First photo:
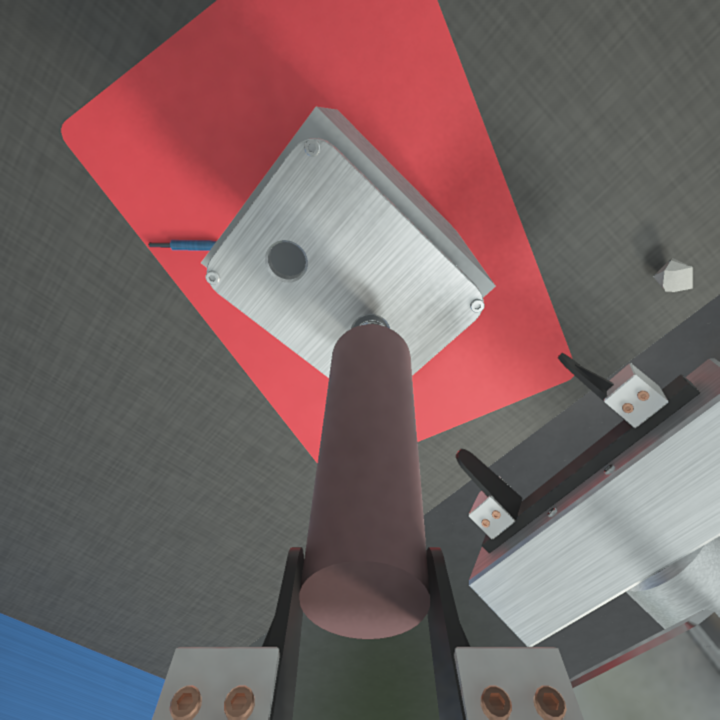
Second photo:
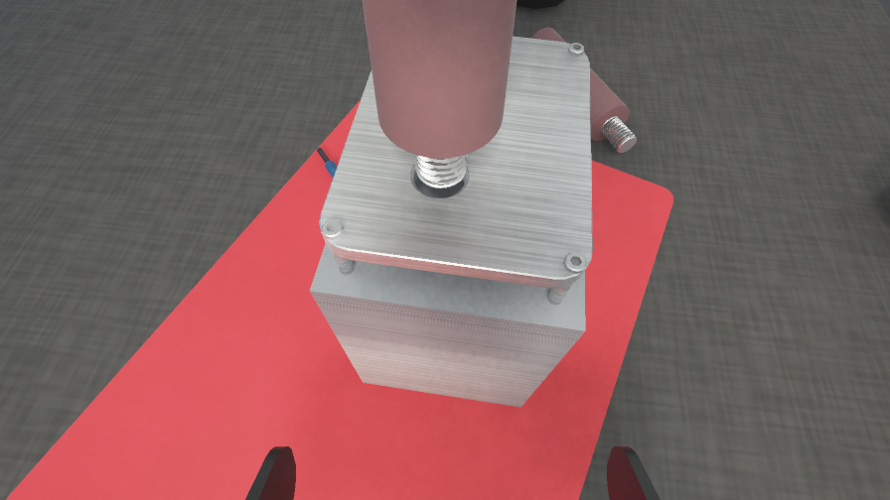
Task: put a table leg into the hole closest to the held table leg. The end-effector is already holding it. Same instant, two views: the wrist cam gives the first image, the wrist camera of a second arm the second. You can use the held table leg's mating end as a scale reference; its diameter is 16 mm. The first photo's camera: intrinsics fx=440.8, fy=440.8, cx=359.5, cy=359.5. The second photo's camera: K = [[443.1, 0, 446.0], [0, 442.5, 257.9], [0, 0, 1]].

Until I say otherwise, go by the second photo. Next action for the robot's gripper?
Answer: It's lined up and straight, so push it straight in.
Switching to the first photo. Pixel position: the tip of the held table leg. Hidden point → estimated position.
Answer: (371, 334)
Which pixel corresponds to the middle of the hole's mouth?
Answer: (370, 332)
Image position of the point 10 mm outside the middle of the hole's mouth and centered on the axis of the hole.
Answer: (370, 341)
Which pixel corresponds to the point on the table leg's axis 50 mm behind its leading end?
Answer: (370, 395)
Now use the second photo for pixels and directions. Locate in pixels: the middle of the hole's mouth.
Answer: (439, 174)
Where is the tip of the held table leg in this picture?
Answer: (441, 169)
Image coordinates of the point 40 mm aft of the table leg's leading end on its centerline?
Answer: (440, 56)
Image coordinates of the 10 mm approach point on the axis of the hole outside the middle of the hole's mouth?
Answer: (440, 152)
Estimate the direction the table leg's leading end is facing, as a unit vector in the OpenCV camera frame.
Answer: [0.00, 0.49, 0.87]
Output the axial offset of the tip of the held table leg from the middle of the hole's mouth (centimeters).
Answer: 0.29 cm
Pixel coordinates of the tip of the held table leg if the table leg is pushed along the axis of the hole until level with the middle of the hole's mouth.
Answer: (441, 175)
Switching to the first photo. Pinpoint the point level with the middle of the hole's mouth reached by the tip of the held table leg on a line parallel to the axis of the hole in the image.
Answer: (371, 332)
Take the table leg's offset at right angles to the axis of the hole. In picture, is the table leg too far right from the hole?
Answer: Yes
